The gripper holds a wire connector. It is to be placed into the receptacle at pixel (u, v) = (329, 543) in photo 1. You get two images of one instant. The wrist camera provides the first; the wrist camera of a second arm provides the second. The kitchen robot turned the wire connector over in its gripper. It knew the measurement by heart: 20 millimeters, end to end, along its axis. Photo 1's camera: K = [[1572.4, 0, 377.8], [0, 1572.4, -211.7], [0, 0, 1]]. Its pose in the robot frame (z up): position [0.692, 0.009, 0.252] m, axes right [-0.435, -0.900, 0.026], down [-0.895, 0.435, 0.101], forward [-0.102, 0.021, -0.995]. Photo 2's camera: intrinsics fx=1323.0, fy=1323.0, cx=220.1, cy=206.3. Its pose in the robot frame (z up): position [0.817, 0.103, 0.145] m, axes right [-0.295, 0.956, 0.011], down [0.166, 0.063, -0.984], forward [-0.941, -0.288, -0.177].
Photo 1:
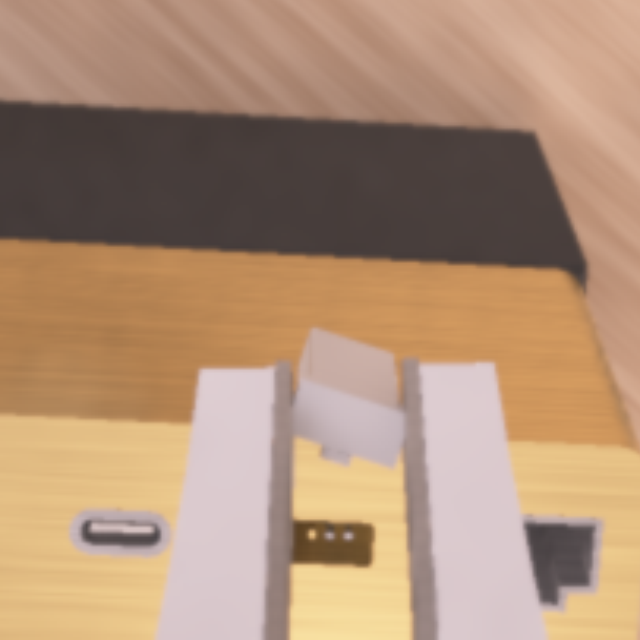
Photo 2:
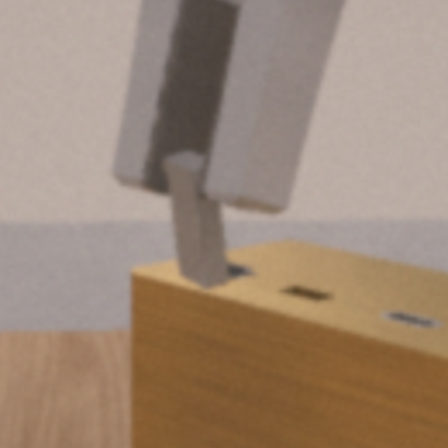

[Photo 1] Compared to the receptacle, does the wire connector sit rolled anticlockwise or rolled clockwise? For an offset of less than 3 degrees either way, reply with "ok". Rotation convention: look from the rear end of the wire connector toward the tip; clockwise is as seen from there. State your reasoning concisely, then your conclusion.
Across its tip, its midline runs from (304, 346) to (388, 374)
Matched to the receptacle, that would run from (302, 358) to (390, 363)
So it's rolled about 15° clockwise
Answer: clockwise
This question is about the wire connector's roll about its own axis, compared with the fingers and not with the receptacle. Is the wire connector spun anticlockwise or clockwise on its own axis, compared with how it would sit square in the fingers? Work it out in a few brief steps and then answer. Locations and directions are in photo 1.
Across its tip, its midline runs from (304, 346) to (388, 374)
Square in the fingers, that would run from (302, 361) to (390, 359)
So it's rolled about 19° clockwise
Answer: clockwise
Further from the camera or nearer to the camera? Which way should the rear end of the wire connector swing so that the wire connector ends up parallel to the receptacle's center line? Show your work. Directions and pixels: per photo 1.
Tip at (346, 360)
10 mm back along its center line: (347, 391)
If it were straight, that would be at (346, 408)
The difference has a component of 16.9 px nearer to the camera
At about 9.94 px/mm, that's 16.9 / 9.94 = 1.7 mm
Its rear end leans asin(1.7 / 10) = 10° that way, so its tip points further from the camera
Answer: further
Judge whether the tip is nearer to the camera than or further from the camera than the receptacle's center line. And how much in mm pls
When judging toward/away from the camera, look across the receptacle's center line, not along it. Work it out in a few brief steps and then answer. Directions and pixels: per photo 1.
Photo 1: tip at (346, 360), receptacle at (329, 543)
Photo 2: tip at (204, 279), receptacle at (306, 293)
Let g be the gap along the axis, d the offset away from photo 1's camera, and s the offset to the right in photo 1
s ≈ 1.7 mm
In photo 1 it looks -16.9 mm out along the axis: 0.52 g + 0.85 d - 0.01 s = -16.9
In photo 2 it looks 1.7 mm out along the axis: 0.97 g + 0.19 d + 0.15 s = 1.7
Solving: g = 6.1 mm, d = -23.6 mm
Answer: nearer, 23.6 mm
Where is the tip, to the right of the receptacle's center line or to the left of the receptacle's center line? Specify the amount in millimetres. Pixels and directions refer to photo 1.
right, 1.7 mm
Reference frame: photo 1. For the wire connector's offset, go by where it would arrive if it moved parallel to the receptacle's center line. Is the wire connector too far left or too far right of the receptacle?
right
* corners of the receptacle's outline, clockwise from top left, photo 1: (287, 518), (375, 523), (372, 567), (284, 563)
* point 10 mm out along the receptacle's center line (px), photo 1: (329, 600)
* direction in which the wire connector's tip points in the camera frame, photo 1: [-0.03, 0.07, 1.00]
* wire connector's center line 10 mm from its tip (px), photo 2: (197, 219)
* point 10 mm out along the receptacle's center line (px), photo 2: (308, 235)
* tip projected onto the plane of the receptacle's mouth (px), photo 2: (204, 316)
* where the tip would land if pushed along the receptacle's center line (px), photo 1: (346, 334)
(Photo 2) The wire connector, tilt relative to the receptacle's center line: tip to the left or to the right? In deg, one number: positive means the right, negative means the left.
6
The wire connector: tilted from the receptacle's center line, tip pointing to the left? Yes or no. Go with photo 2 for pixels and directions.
no
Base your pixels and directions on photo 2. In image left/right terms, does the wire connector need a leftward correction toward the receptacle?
No
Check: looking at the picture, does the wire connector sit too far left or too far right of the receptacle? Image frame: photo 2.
Too far left
